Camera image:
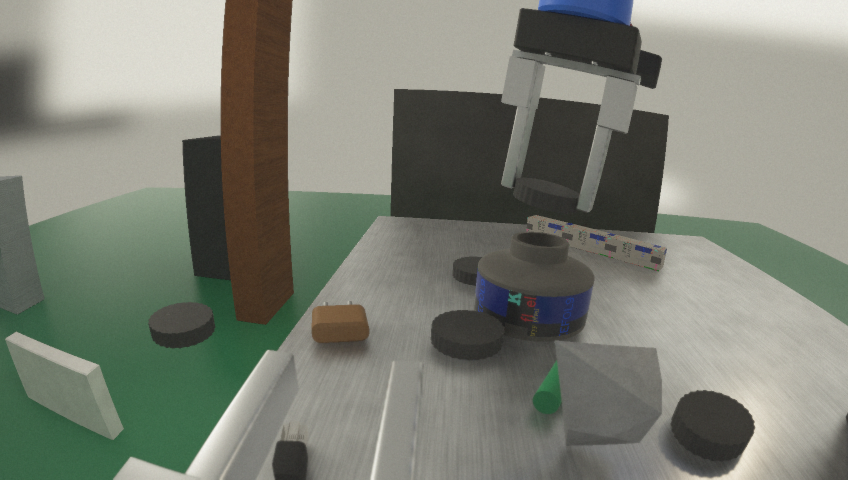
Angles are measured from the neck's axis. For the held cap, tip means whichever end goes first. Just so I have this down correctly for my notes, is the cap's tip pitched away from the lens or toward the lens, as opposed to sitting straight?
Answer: Away
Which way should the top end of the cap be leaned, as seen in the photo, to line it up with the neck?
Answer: Left
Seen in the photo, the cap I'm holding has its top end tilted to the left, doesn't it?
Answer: No
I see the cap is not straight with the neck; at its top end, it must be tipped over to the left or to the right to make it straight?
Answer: It must be tipped to the left.
